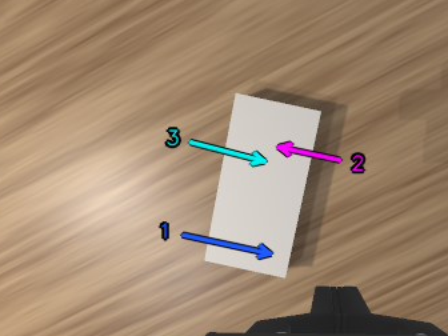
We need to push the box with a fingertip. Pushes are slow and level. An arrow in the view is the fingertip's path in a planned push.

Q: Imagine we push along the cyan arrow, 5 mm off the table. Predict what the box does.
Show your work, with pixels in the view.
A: The push goes from (190, 142) to (263, 161).
In the view, it goes mostly right.
The center of mass is at (263, 186).
The push's line passes above the center of mass.
Pushing right, above the center of mass, turns it clockwise.
Answer: It slides, and turns clockwise by about 25° (seen from above).
